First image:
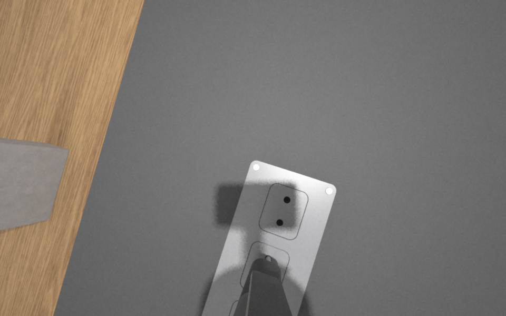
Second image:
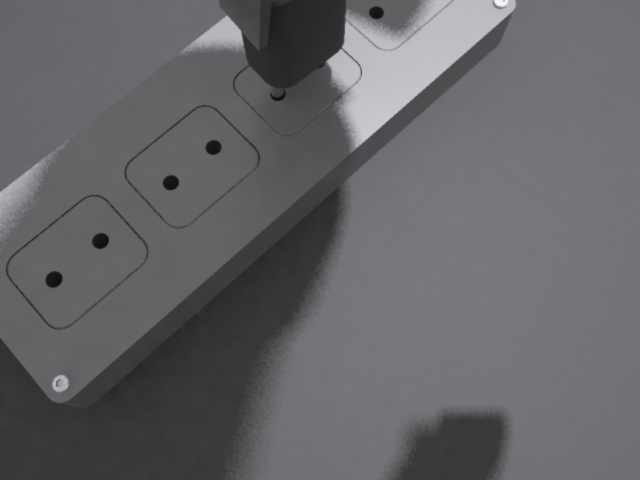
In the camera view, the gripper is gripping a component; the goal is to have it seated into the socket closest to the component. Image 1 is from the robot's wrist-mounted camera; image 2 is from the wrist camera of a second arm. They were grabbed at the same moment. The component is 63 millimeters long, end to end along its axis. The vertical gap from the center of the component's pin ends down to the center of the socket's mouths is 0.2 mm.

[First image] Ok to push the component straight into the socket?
Not yet. Twist the component 2° counterclockwise, as seen from its back end. Then push it straight in.
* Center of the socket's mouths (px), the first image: (264, 270)
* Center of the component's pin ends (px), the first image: (264, 270)
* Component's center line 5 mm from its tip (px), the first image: (263, 273)
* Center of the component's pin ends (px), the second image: (297, 76)
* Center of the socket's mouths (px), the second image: (297, 77)
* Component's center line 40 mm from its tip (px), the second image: (292, 7)
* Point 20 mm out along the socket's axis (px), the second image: (295, 46)
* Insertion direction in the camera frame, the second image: [0.00, 0.31, 0.95]
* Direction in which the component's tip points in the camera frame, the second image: [0.00, 0.31, 0.95]
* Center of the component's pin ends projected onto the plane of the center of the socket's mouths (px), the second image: (297, 77)
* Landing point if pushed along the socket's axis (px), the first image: (264, 270)
